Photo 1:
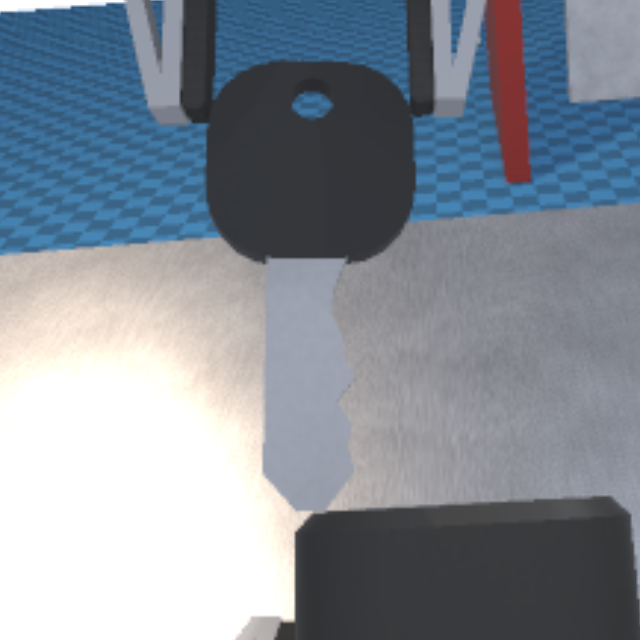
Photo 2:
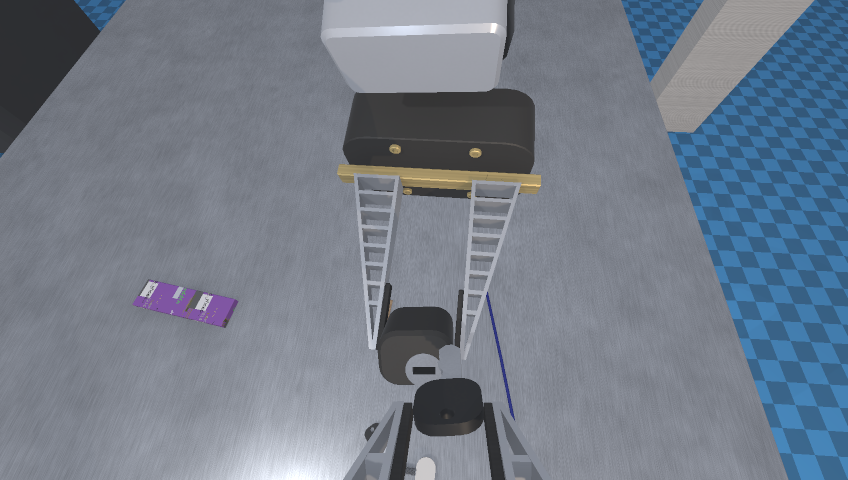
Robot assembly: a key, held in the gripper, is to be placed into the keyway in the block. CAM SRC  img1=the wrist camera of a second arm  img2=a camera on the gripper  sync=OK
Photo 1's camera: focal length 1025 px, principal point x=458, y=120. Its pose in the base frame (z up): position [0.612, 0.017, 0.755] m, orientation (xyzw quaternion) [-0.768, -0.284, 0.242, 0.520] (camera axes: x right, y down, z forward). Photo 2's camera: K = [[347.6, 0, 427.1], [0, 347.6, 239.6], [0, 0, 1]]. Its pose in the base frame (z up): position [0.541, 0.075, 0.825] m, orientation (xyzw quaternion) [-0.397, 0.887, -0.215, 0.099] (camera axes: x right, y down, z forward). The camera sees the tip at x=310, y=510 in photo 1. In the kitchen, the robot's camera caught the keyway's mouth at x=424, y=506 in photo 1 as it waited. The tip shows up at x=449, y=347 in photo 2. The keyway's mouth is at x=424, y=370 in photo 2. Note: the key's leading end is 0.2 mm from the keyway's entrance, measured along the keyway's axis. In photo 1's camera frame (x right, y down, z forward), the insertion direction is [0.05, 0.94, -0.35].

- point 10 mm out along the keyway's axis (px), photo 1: x=420, y=393
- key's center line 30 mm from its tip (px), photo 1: x=311, y=163
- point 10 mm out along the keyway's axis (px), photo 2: x=421, y=387
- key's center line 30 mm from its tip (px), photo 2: x=448, y=404
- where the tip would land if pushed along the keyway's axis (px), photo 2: x=449, y=347
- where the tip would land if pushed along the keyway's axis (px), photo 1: x=310, y=512

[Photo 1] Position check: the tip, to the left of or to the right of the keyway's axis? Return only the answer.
left

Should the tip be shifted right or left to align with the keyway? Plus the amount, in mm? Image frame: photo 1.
right, 10 mm

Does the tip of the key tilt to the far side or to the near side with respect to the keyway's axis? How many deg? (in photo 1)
far side, 1 deg

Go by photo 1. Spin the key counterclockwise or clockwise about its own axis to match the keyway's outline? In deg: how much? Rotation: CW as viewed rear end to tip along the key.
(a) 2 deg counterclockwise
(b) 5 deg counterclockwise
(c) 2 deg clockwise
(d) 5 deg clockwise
d

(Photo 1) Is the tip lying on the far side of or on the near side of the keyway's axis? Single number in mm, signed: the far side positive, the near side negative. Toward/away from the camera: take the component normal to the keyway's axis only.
-9

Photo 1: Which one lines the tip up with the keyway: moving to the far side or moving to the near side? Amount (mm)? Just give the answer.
far side, 9 mm

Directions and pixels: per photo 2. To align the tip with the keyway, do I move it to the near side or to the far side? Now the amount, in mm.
far side, 10 mm

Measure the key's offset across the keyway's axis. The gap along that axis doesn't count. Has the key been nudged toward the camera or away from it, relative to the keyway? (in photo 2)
Toward it
